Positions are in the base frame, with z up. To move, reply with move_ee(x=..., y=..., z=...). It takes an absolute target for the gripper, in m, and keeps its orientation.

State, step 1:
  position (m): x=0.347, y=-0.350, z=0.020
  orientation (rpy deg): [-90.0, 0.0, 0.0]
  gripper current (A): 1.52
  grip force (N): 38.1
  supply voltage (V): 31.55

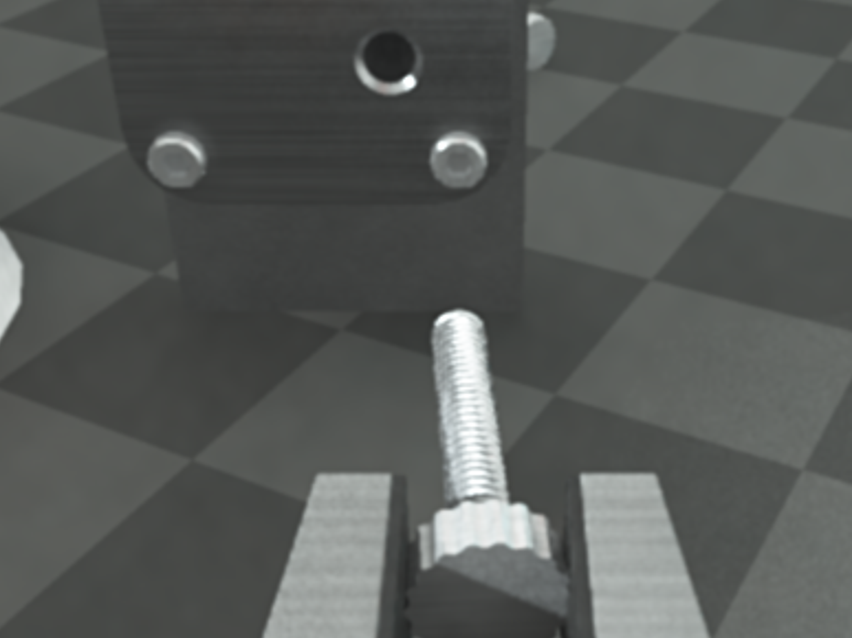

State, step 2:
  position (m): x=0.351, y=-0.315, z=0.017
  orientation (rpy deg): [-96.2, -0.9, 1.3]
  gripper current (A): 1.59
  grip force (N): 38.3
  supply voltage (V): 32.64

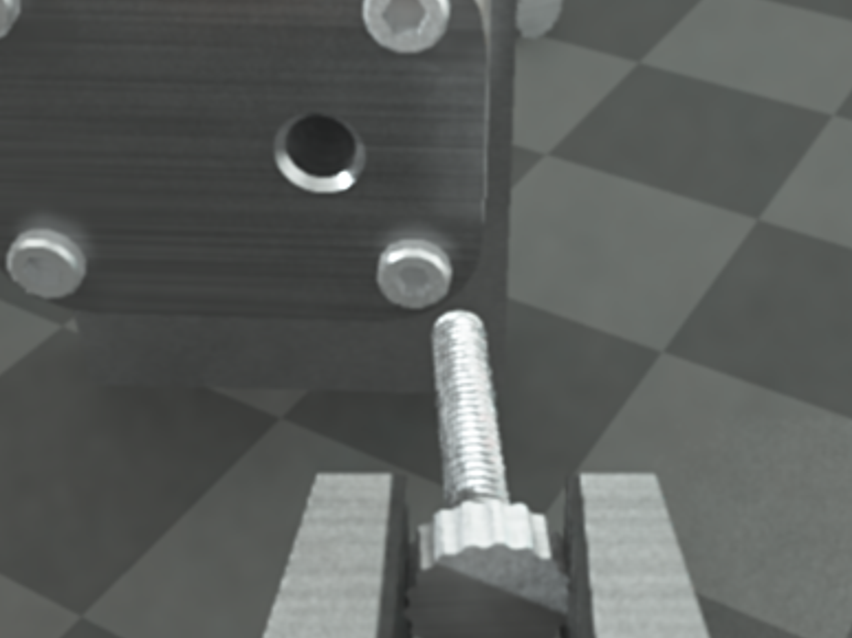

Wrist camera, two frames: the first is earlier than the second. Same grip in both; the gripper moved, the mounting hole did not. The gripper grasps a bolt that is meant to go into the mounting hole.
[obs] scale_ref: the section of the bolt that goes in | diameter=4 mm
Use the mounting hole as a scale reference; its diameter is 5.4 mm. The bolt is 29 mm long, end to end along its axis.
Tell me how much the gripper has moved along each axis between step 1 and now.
x=0.004, y=0.035, z=-0.003
